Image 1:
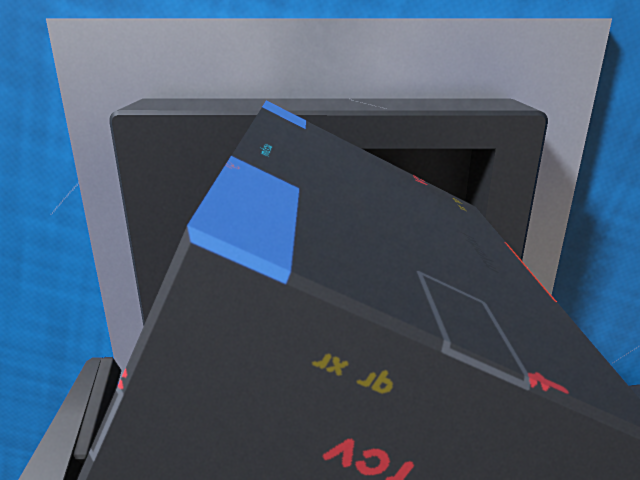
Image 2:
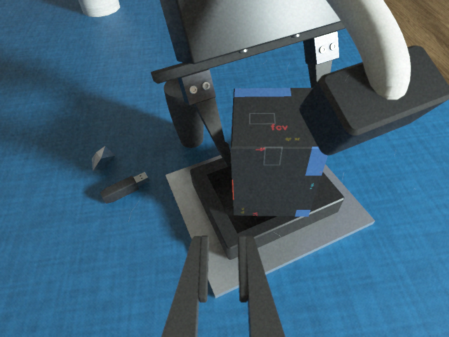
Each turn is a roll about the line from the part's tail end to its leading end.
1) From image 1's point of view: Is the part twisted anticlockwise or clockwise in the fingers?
Clockwise

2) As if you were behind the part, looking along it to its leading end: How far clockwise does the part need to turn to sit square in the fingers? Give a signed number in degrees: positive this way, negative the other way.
-27

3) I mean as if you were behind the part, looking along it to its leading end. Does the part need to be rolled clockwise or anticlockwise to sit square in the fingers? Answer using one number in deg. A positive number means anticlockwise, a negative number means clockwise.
27
